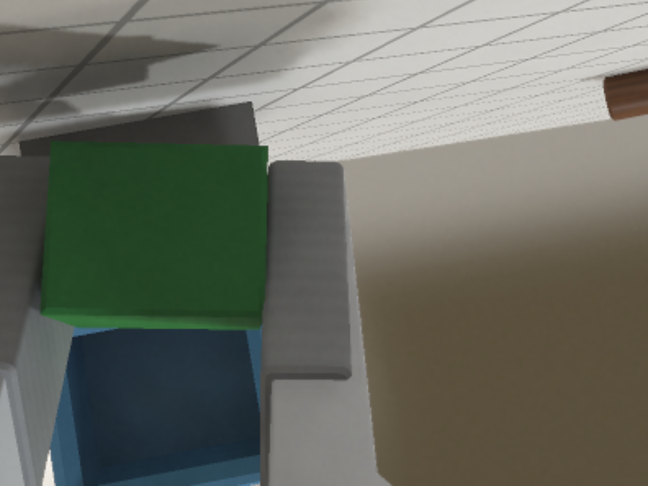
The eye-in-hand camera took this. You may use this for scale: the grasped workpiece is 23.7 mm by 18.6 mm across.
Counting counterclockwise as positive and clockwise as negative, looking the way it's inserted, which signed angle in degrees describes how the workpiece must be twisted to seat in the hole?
11°
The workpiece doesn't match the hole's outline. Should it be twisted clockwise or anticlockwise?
anticlockwise
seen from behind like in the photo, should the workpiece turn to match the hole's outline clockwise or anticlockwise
anticlockwise
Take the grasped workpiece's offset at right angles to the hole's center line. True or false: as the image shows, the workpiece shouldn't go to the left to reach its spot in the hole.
False
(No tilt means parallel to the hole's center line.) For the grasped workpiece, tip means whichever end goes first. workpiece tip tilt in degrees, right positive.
-2
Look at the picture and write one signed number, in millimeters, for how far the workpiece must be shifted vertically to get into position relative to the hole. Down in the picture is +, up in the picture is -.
+19.3 mm
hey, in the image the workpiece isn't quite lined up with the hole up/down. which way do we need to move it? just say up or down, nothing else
down
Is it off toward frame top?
Yes
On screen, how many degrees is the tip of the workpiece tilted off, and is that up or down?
6°, down
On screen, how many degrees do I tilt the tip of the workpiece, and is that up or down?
6°, up
